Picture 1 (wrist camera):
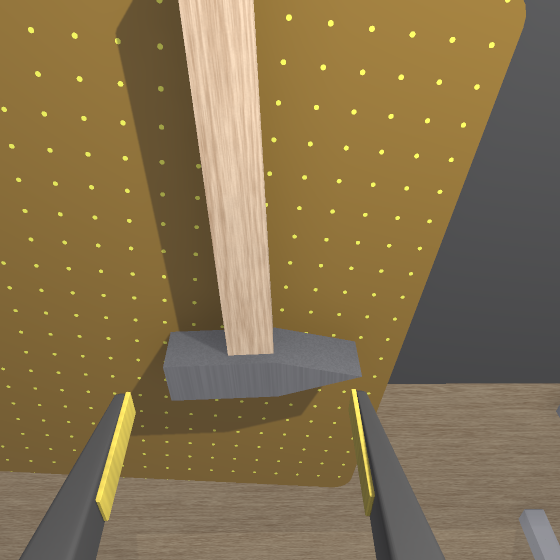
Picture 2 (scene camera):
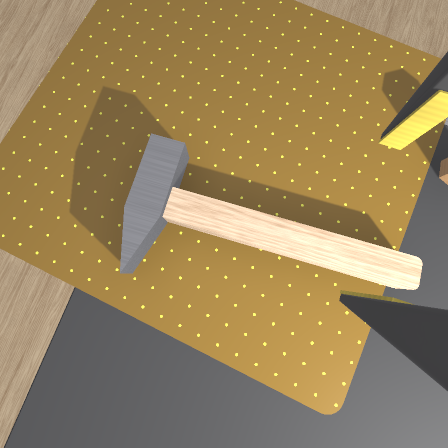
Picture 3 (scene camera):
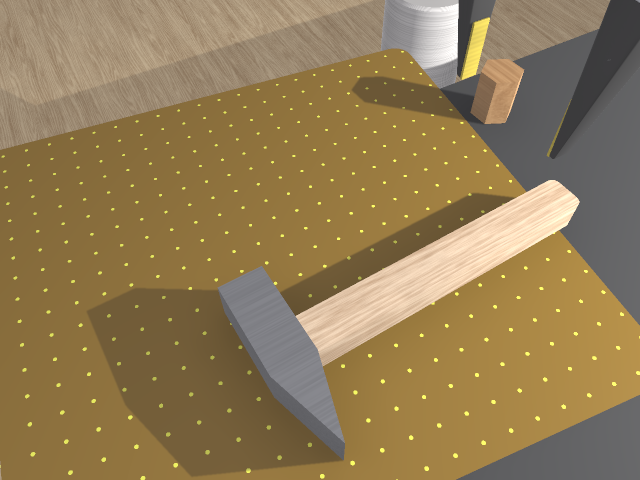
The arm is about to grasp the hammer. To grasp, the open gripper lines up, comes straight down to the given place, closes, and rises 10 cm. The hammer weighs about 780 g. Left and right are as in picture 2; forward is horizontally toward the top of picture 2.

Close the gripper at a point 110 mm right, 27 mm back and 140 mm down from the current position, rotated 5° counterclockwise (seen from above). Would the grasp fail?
Yes.
